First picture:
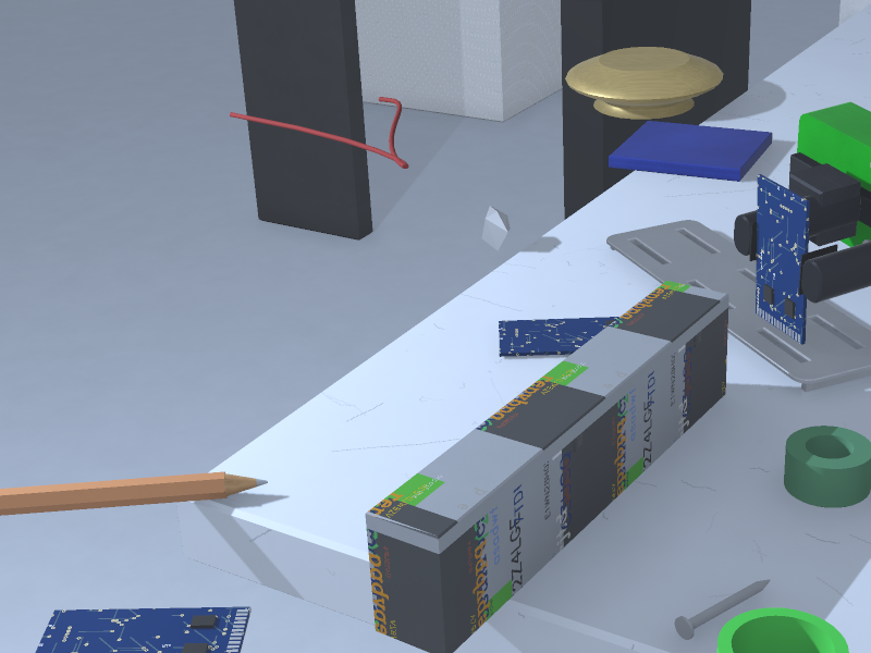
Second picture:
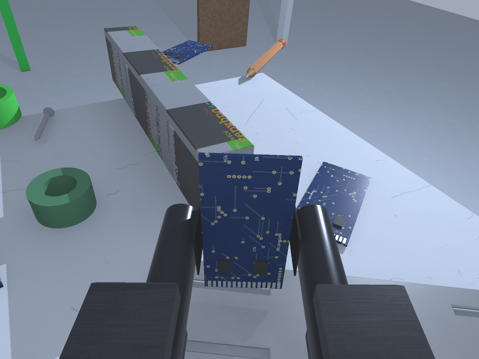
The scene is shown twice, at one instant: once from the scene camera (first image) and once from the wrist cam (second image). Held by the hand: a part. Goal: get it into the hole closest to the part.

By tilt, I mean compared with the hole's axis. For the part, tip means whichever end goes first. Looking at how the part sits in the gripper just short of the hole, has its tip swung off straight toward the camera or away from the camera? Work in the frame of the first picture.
Its tip has swung 4° away from the camera.

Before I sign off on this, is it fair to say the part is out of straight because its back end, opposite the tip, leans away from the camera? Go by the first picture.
No

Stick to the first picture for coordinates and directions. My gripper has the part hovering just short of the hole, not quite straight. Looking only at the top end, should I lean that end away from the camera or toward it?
Away from the camera.

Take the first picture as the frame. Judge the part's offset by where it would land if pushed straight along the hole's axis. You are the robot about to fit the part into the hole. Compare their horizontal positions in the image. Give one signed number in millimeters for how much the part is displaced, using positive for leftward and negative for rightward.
+1 mm

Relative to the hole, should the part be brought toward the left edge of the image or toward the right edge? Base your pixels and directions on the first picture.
It should be brought toward the right edge.

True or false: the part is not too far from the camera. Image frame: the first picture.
False

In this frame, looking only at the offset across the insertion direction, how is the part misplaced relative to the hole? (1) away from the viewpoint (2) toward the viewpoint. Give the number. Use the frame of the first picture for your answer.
1

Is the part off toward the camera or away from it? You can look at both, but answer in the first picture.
away

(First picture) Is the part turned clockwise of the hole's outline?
No.

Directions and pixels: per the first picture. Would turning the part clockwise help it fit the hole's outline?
Yes.
